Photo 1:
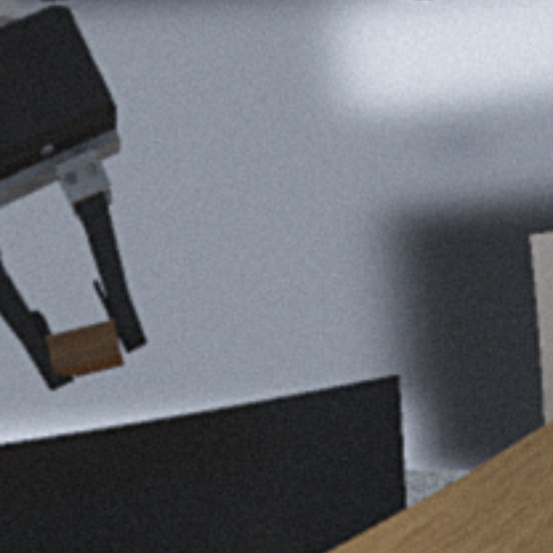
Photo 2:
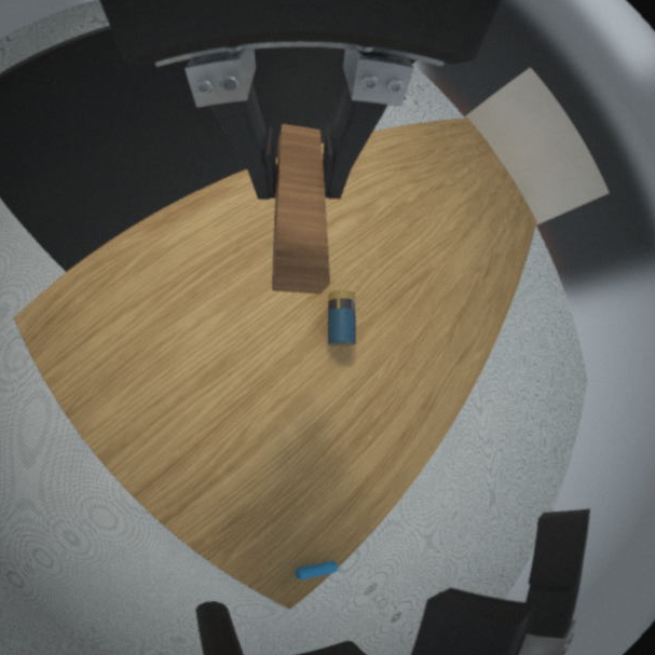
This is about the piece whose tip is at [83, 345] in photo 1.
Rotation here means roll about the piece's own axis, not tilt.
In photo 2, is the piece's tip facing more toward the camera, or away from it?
Toward

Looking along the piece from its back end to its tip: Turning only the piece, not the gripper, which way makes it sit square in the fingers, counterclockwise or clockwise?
Clockwise

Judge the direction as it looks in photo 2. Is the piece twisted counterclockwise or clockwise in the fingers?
Clockwise
